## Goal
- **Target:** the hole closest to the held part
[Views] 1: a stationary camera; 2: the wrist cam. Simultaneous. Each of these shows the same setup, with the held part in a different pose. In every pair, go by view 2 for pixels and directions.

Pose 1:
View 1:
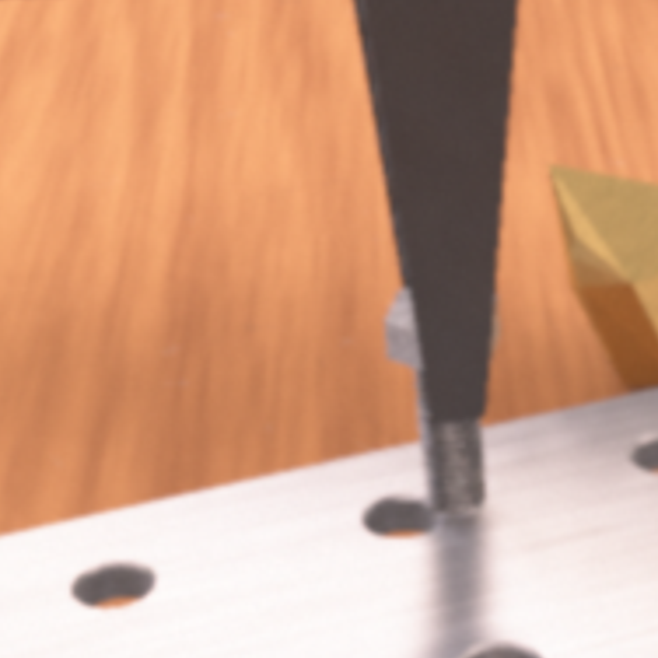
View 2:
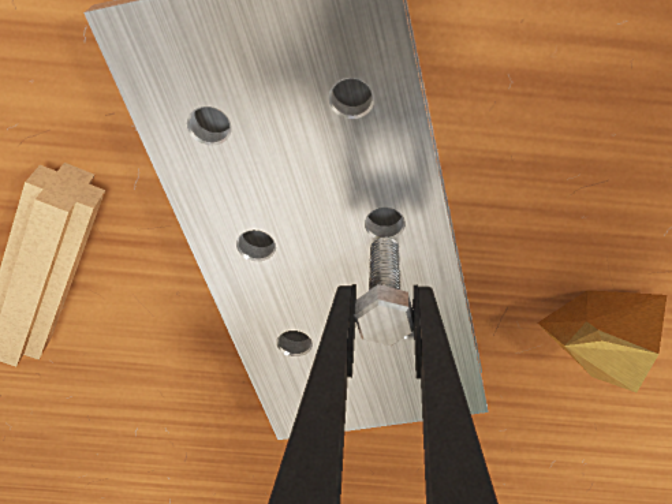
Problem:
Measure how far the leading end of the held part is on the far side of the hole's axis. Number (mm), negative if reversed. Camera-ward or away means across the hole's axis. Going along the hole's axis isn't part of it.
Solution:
+6.9

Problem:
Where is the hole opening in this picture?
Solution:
(384, 224)

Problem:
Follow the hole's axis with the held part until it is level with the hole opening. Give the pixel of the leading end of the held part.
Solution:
(385, 245)

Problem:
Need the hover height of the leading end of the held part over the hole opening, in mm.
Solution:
1.2

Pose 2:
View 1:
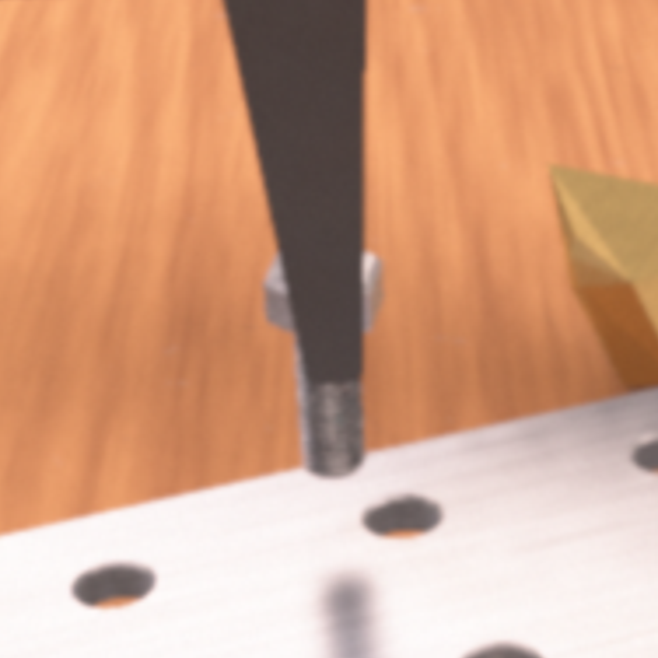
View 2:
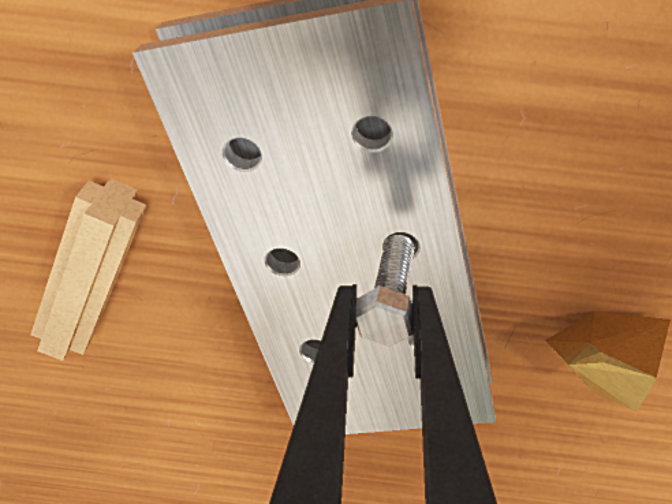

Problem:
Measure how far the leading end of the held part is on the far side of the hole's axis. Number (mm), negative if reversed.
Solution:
-7.8

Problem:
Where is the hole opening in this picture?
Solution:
(401, 247)

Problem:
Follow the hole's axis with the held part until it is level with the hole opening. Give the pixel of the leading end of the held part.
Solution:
(400, 224)

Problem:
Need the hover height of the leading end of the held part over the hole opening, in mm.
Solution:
9.1

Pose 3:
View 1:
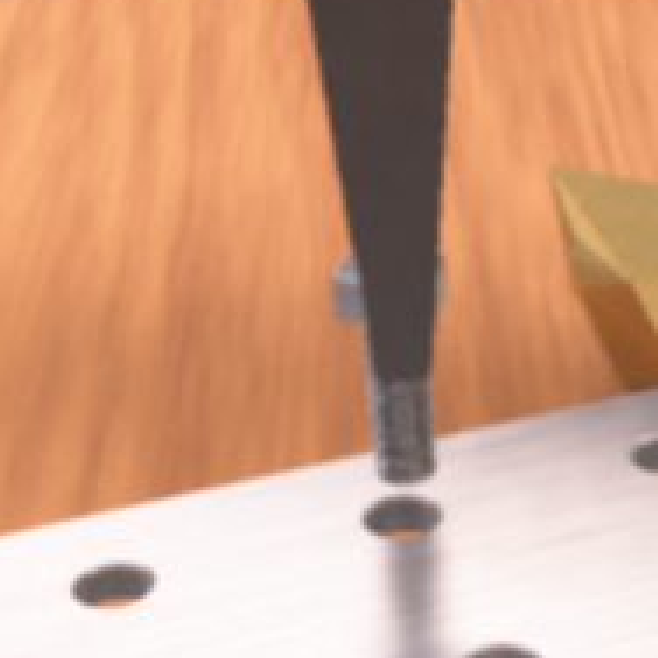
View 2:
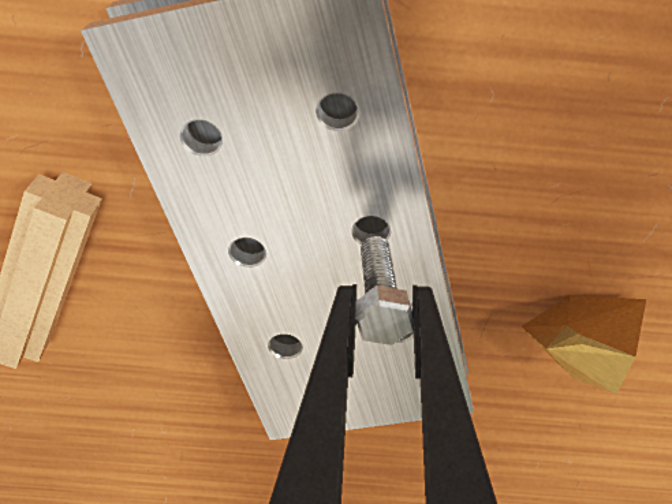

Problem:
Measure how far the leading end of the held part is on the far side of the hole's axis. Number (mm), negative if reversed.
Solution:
+1.0

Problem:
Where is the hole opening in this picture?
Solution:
(371, 231)

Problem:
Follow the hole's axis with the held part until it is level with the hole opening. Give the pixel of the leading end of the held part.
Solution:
(375, 234)

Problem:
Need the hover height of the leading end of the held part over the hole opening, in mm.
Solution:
5.5

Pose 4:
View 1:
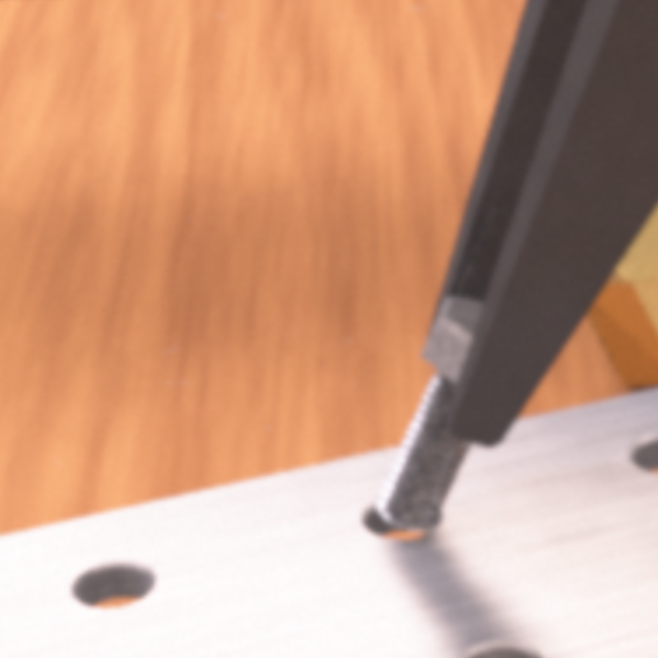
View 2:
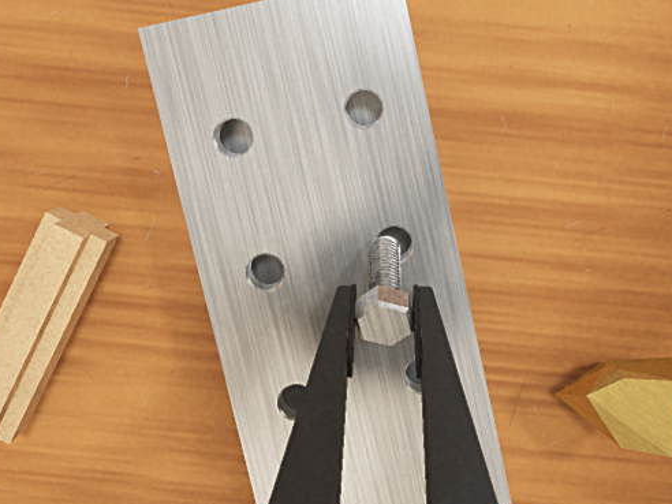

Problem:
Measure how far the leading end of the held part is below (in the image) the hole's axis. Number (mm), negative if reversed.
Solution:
+0.3

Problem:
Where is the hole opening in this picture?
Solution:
(394, 244)

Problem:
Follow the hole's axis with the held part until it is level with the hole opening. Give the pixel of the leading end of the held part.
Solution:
(385, 245)

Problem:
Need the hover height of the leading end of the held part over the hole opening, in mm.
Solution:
1.7

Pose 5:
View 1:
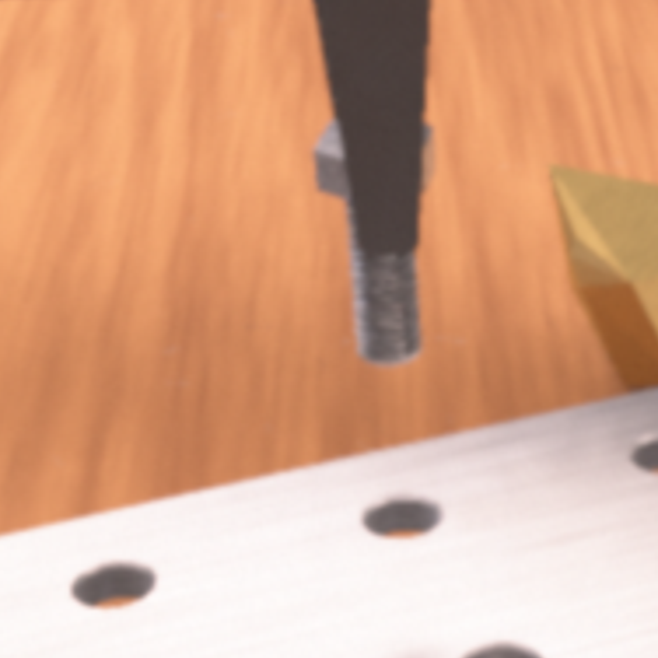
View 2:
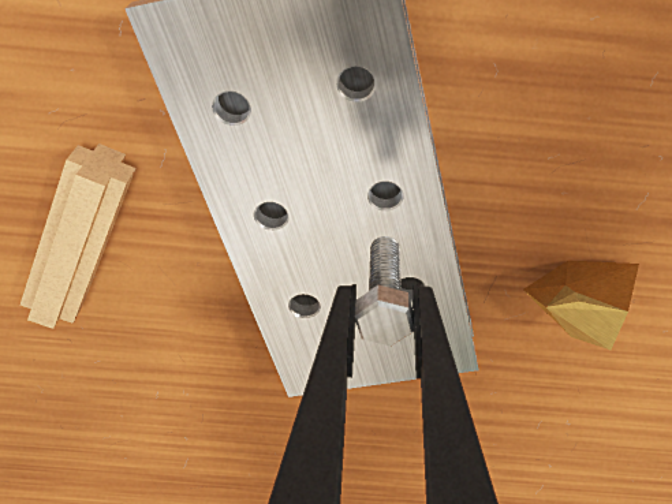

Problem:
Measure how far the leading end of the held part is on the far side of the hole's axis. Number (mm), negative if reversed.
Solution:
0.0

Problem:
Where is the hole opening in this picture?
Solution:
(385, 196)

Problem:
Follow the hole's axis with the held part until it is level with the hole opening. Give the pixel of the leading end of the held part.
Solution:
(385, 196)

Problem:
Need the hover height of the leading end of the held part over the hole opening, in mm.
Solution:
23.5
